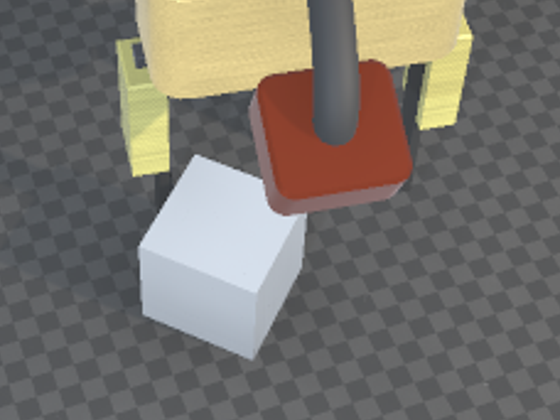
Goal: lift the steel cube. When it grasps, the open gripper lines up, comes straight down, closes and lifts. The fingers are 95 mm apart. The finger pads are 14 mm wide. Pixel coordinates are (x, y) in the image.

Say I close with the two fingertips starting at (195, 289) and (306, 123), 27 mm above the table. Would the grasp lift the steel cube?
No.
